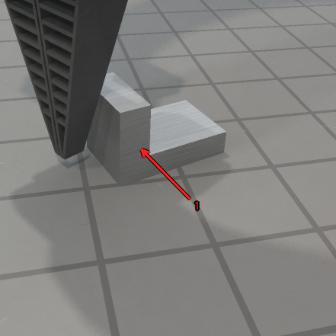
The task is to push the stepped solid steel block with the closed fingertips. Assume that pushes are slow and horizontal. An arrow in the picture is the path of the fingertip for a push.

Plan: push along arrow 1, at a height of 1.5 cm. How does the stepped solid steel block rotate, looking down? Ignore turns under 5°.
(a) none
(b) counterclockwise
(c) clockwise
c
